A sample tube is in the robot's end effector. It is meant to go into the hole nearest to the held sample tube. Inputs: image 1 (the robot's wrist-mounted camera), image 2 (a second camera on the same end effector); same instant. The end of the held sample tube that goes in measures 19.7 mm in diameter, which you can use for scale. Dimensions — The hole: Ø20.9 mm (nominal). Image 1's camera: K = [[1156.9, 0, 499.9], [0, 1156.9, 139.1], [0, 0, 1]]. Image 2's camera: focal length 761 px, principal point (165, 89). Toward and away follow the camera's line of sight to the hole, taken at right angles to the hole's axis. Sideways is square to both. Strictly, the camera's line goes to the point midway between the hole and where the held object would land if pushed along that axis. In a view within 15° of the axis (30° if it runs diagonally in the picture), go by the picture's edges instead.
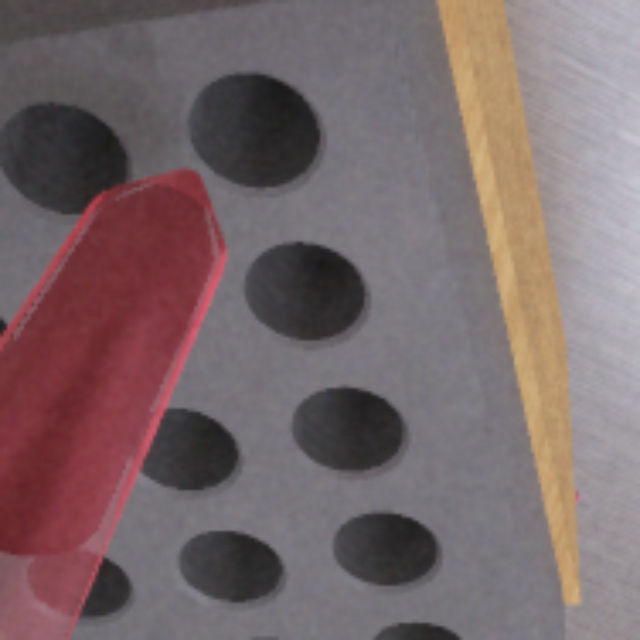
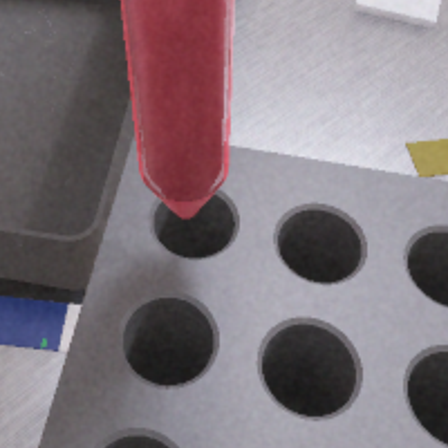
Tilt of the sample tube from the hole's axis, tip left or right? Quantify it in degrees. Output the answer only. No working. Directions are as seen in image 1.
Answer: right, 1°
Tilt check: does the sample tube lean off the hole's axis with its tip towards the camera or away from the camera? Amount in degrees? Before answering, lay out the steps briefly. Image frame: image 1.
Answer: Tip at (186, 182)
50 mm back along its center line: (67, 404)
If it were straight, that would be at (72, 420)
The difference has a component of 12.4 px towards the camera
At about 6.7 px/mm, that's 12.4 / 6.7 = 1.9 mm
Its rear end leans asin(1.9 / 50) = 2° that way, so its tip points away from the camera
So: away, 2°
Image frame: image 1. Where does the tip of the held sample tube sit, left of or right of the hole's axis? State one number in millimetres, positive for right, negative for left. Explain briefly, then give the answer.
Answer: Tip at (186, 182), hole at (252, 135)
Gap along the axis ≈ 14.4 mm
Pushed straight in, it lands at (209, 135)
Its miss has a component of 39.2 px left
Scale that way ≈ 6.47 px/mm
Offset = 39.2 / 6.47 = 6.1 mm
So: -6.1
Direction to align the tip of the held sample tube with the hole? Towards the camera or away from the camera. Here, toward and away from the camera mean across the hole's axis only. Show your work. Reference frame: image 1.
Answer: Image 1: tip at (186, 182), hole at (252, 135)
Image 2: tip at (185, 209), hole at (194, 219)
Let g be the gap along the axis, d the offset away from image 1's camera, and s the offset to the right in image 1
s ≈ -6.1 mm
In image 1 it looks 10.0 mm out along the axis: 0.52 g + 0.85 d + 0.03 s = 10.0
In image 2 it looks 2.2 mm out along the axis: 0.53 g - 0.59 d + 0.6 s = 2.2
Solving: g = 14.5 mm, d = 3.1 mm
So: towards
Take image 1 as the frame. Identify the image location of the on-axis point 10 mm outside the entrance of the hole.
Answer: (239, 168)
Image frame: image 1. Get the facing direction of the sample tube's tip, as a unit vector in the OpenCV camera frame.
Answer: [0.02, -0.45, 0.89]
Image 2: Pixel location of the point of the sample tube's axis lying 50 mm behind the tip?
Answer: (179, 59)
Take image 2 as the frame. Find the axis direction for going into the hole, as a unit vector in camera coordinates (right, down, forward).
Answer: [0.00, 0.67, 0.74]
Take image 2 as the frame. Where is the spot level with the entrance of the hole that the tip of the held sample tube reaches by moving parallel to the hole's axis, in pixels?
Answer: (184, 241)
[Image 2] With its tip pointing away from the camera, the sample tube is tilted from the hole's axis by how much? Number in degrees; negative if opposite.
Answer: -1
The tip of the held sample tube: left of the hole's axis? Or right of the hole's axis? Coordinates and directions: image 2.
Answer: left
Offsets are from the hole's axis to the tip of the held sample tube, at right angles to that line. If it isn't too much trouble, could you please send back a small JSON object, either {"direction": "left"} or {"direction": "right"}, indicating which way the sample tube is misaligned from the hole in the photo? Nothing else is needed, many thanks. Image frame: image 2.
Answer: {"direction": "left"}
